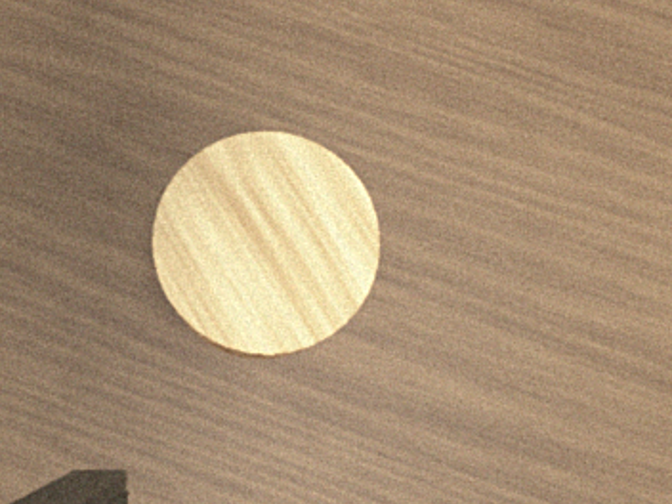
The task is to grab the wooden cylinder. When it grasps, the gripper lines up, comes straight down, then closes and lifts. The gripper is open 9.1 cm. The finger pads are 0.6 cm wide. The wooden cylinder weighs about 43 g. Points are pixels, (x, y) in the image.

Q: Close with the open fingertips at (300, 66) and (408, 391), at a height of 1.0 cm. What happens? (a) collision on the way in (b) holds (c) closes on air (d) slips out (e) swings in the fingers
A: d
